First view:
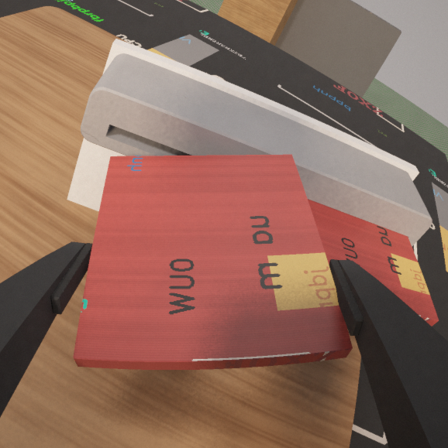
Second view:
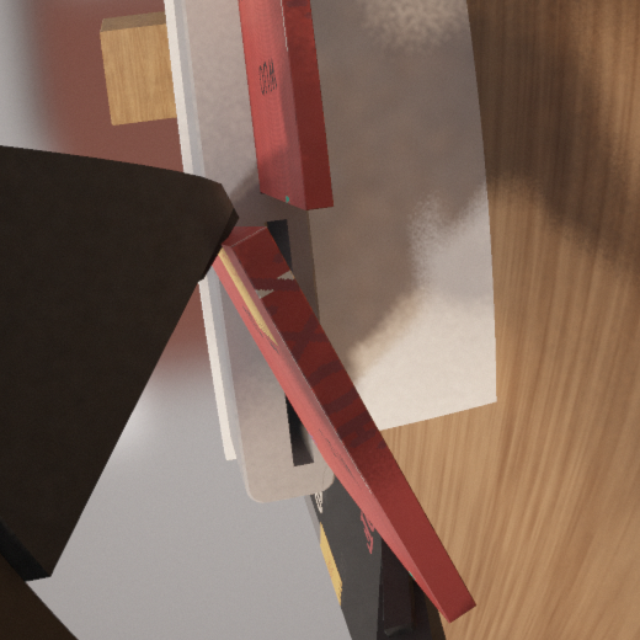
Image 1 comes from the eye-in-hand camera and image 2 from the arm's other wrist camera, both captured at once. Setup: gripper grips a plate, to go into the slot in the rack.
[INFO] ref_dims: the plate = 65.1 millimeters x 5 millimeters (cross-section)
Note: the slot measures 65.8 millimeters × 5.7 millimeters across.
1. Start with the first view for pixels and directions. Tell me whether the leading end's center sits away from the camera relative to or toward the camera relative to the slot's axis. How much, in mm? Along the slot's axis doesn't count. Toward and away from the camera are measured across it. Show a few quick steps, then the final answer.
The first view: leading end at [202, 160], slot at [190, 161]
The second view: leading end at [271, 349], slot at [290, 350]
Let g be the gap along the axis, d the offset away from the first view's camera, and s the offset to the right in the first view
s ≈ 4.0 mm
In the first view it looks -0.9 mm out along the axis: 0.58 g + 0.82 d - 0.02 s = -0.9
In the second view it looks -3.7 mm across the axis (right is positive): 0.98 d + 0.18 s = -3.7
Solving: g = 5.0 mm, d = -4.5 mm
Final answer: Toward, 4.5 mm
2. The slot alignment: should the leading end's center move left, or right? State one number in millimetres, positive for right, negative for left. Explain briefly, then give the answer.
Leading end at [202, 160], slot at [190, 161]
Gap along the axis ≈ 4.8 mm
Pushed straight in, it lands at [202, 153]
Its miss has a component of 10.9 px right
Scale that way ≈ 2.71 px/mm
Offset = 10.9 / 2.71 = 4.0 mm
Final answer: -4.0
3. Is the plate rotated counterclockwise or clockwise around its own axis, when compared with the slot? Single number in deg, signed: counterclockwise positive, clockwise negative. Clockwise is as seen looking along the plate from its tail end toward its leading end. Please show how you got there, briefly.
Across its leading end, its midline runs from [111, 161] to [290, 159]
Matched to the slot, that would run from [113, 134] to [280, 184]
So it's rolled about 21° counterclockwise
Final answer: 21
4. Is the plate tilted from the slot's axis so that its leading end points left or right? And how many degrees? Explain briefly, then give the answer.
Leading end at [202, 160]
50 mm back along its center line: [210, 274]
If it were straight, that would be at [189, 268]
The difference has a component of 21.0 px right
At about 3.76 px/mm, that's 21.0 / 3.76 = 5.6 mm
Its tail end leans asin(5.6 / 50) = 6° that way, so its leading end points left
Final answer: Left, 6°
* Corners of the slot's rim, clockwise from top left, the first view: [109, 124], [272, 185], [265, 195], [105, 136]
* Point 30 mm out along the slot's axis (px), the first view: [182, 216]
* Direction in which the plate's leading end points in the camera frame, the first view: [-0.01, -0.59, 0.81]
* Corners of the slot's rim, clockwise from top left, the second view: [263, 222], [286, 218], [314, 462], [293, 466]
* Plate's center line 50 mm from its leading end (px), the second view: [321, 403]
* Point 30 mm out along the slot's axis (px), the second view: [320, 392]
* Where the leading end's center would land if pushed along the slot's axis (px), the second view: [268, 344]
